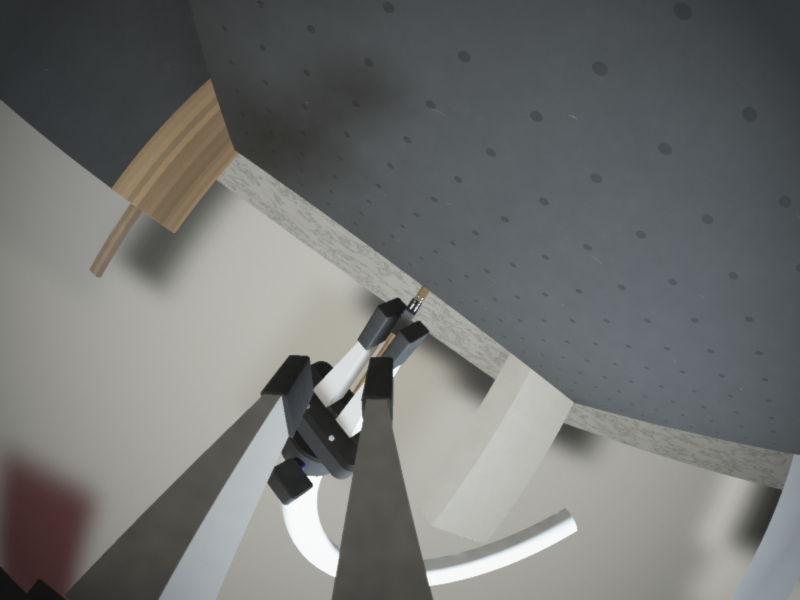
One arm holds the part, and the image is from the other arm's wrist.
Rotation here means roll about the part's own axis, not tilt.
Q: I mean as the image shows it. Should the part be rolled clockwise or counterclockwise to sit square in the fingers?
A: clockwise
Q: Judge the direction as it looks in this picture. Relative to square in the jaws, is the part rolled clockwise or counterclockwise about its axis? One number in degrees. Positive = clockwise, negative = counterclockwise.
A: -22
